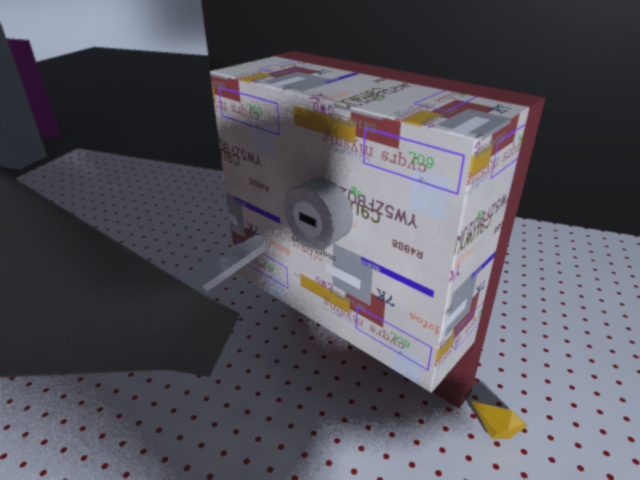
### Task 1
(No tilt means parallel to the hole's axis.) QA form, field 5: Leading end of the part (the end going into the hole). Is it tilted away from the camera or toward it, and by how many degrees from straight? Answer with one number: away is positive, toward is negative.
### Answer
3°
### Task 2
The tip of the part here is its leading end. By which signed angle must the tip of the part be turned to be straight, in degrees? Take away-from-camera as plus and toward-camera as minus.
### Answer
-3°
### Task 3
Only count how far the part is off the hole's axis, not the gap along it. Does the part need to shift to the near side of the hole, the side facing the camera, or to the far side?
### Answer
near
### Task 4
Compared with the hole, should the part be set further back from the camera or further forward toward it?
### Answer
Further forward
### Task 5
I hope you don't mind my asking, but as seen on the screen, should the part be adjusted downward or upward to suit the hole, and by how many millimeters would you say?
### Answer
Downward, 1.7 mm
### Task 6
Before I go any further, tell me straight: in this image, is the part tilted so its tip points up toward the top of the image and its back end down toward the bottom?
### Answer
Yes
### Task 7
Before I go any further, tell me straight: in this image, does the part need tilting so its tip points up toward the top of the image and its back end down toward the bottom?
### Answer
No
